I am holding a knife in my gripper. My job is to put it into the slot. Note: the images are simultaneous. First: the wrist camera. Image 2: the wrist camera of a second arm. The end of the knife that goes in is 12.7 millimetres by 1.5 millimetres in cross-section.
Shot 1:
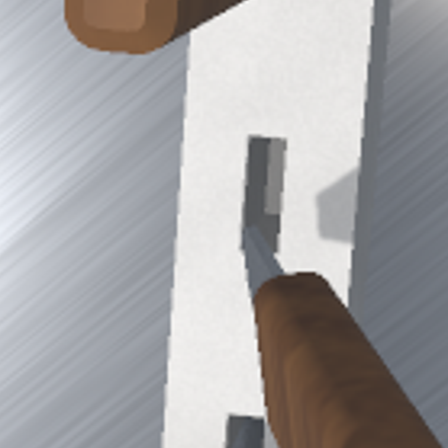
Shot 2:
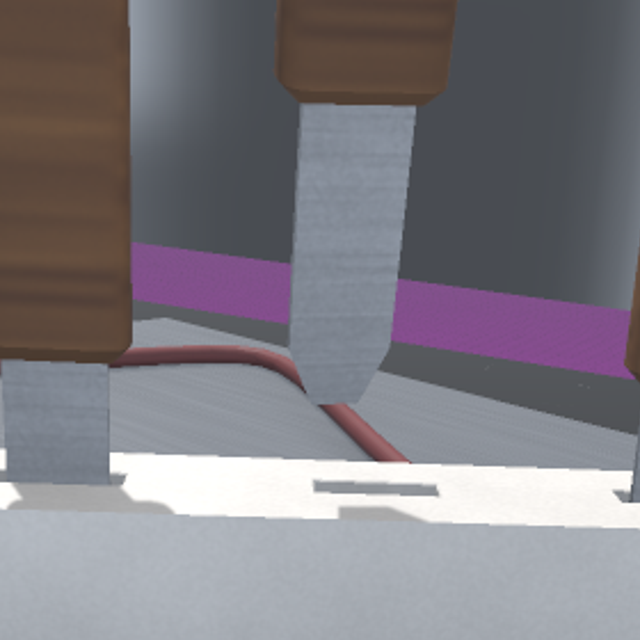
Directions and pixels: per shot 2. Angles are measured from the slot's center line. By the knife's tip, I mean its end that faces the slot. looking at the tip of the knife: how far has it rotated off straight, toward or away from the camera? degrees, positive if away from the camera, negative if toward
+17°

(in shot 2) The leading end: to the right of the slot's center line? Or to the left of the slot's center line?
left

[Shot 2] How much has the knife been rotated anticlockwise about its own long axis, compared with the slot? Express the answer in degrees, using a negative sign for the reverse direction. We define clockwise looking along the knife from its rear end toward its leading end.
+11

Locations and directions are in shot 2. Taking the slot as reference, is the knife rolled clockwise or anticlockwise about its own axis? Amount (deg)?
anticlockwise, 11°

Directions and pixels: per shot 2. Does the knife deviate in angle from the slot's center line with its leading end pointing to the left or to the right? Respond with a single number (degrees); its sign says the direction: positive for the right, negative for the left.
-2

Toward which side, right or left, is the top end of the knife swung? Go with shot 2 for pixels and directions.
right

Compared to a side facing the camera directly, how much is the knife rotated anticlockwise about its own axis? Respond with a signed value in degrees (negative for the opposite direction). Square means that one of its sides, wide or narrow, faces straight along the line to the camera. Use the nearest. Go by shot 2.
+15
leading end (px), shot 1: (247, 257)
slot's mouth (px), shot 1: (263, 195)
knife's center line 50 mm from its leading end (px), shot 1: (315, 385)
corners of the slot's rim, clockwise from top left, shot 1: (249, 135), (286, 139), (277, 253), (240, 250)
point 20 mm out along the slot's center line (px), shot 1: (240, 228)
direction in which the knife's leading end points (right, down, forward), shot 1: [-0.27, -0.17, 0.95]
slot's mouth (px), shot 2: (376, 487)
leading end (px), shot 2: (334, 402)
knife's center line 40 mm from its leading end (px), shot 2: (360, 83)
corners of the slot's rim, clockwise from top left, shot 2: (313, 479), (436, 483), (441, 496), (314, 492)
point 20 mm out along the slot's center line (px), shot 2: (386, 336)
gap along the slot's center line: 11 mm
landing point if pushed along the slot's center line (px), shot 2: (330, 486)
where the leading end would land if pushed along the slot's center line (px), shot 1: (259, 237)
